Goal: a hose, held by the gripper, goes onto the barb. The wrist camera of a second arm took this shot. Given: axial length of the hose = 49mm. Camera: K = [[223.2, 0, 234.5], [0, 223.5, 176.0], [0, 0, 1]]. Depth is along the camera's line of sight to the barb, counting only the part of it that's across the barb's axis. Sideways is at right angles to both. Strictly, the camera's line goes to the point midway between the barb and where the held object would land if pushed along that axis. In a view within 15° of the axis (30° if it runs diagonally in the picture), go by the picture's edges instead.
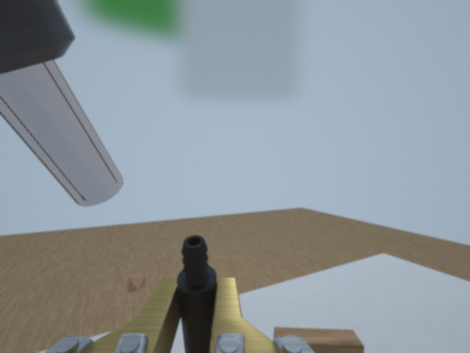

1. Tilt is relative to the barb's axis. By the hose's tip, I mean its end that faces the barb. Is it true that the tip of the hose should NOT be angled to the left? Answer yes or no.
no
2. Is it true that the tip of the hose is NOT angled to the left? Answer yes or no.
yes
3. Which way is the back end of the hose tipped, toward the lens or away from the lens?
Toward the lens
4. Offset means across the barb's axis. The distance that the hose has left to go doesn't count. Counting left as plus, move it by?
-23 mm
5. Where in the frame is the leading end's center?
[100, 189]
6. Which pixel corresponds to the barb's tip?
[194, 241]
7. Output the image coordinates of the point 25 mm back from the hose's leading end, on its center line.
[35, 97]
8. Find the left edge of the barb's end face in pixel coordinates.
[183, 244]
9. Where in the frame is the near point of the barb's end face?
[196, 247]
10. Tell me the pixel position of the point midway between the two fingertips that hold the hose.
[8, 58]
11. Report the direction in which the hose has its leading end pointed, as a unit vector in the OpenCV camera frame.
[0.09, 0.74, 0.67]
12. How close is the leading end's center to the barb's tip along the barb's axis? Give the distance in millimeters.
21 mm
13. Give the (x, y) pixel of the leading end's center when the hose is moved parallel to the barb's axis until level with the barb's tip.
[114, 253]
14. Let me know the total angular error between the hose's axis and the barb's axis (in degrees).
22°
